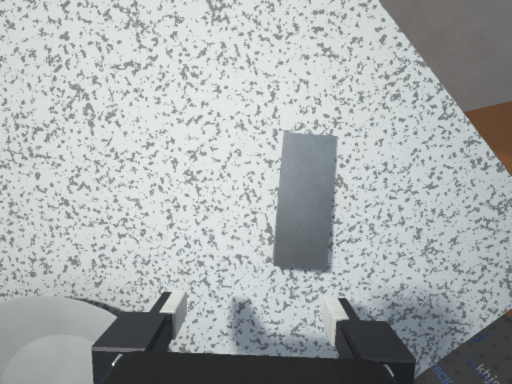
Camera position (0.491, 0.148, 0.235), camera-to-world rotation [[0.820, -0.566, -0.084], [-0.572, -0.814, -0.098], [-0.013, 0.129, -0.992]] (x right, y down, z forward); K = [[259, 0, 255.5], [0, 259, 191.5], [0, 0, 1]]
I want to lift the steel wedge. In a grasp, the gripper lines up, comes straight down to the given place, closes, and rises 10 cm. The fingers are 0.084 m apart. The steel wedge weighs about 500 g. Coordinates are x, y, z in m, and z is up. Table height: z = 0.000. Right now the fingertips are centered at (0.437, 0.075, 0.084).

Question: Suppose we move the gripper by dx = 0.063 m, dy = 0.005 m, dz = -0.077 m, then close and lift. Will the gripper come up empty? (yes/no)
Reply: no
